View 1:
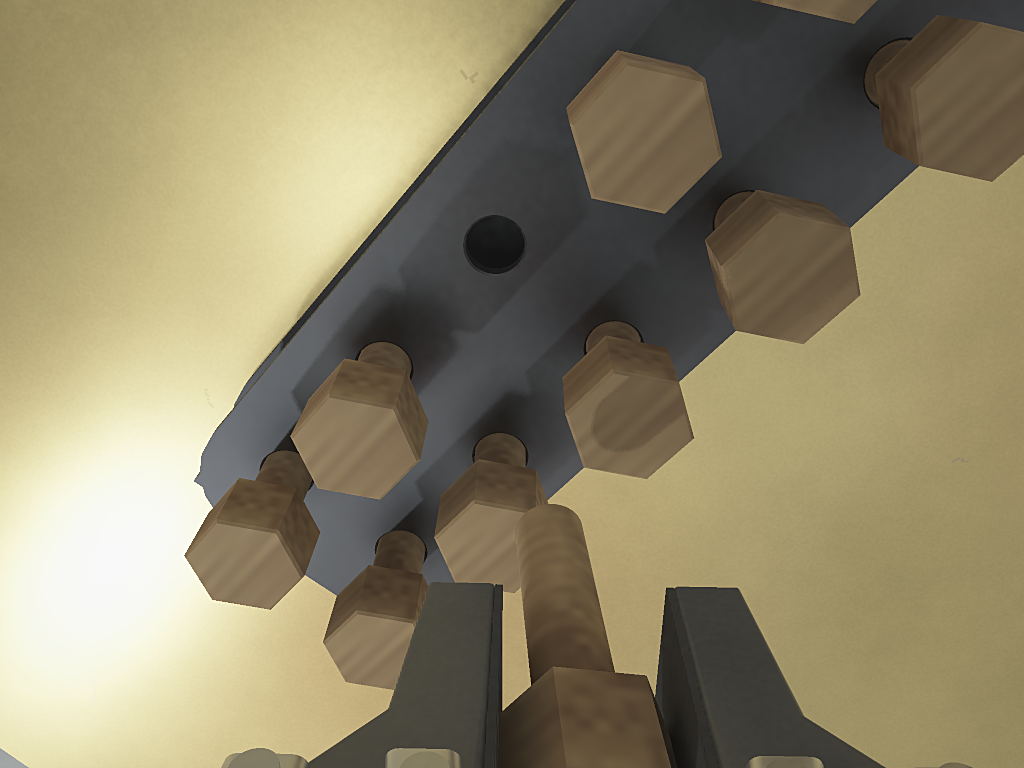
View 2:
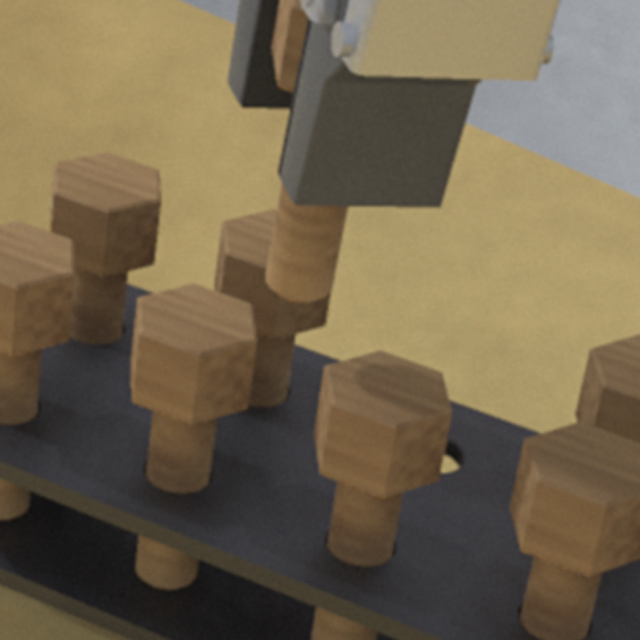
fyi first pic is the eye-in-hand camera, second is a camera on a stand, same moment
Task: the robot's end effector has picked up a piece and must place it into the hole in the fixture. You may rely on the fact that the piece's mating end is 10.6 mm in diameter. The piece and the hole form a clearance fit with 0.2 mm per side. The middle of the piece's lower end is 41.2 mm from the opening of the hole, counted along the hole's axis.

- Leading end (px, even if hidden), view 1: (548, 527)

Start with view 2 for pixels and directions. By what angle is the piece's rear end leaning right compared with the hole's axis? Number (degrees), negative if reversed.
+2

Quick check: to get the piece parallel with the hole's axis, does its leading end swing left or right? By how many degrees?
Right, 2°
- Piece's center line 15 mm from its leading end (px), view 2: (312, 207)
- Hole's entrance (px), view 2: (431, 452)
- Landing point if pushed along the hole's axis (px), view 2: (266, 498)

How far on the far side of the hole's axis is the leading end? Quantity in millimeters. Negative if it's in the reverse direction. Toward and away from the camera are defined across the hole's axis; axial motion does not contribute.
-22

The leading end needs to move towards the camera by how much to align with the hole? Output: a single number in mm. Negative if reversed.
-22

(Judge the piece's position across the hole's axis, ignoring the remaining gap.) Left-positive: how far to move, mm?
-26 mm

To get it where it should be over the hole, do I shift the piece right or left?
right
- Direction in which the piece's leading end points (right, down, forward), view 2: [-0.11, 0.80, 0.59]
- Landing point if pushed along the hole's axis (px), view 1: (544, 402)
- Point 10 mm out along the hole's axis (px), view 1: (492, 264)
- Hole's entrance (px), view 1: (495, 246)
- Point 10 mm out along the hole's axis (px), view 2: (441, 404)

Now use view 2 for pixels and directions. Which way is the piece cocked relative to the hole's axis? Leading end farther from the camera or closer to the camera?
Farther

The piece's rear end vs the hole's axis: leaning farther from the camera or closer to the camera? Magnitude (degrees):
Closer, 4°
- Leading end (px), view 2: (297, 287)
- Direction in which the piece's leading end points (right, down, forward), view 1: [-0.06, -0.46, 0.89]
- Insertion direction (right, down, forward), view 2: [-0.09, 0.85, 0.53]

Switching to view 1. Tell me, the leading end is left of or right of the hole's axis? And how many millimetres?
Right, 10 mm

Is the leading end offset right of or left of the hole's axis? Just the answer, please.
Right

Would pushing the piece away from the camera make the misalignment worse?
Yes

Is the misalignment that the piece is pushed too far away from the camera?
Yes
